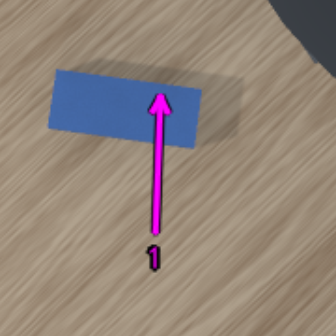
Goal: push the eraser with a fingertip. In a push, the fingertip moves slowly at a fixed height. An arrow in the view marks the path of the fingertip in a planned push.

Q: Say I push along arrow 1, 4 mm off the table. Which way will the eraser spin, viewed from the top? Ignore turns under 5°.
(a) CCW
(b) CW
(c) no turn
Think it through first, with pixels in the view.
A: The push goes from [155, 232] to [160, 97].
In the view, it goes mostly up.
The center of mass is at [125, 109].
The push's line passes right of the center of mass.
Pushing up, right of the center of mass, turns it counterclockwise.
Answer: a
